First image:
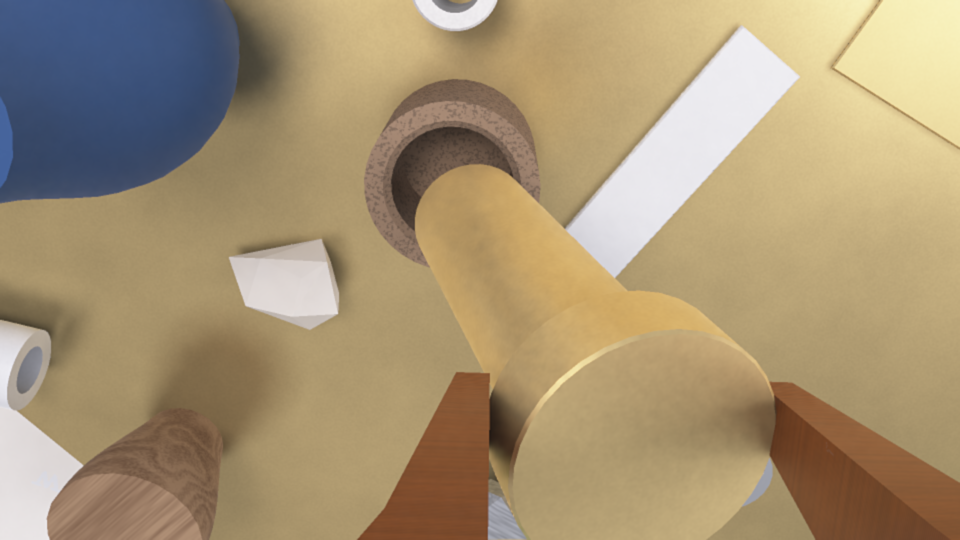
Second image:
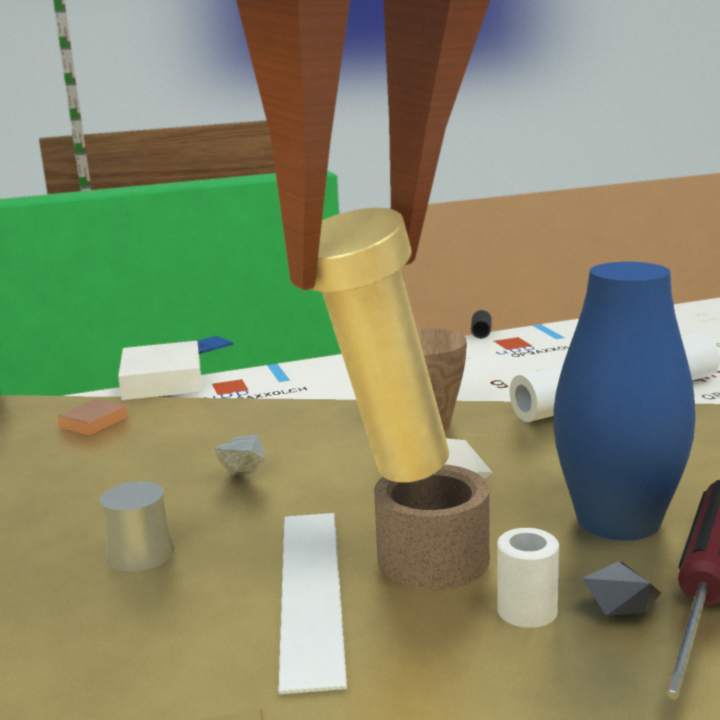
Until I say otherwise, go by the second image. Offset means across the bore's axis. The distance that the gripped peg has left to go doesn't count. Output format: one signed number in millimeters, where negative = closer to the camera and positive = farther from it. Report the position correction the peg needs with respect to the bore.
1.0
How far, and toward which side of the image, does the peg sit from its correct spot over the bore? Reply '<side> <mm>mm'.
left 6.8mm
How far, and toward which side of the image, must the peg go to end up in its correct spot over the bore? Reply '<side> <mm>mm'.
right 6.8mm
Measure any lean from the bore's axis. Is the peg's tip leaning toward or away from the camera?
It's leaning away from the camera.
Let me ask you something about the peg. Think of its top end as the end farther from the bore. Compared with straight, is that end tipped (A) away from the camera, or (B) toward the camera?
B
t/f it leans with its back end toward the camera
true
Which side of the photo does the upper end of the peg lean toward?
The left.
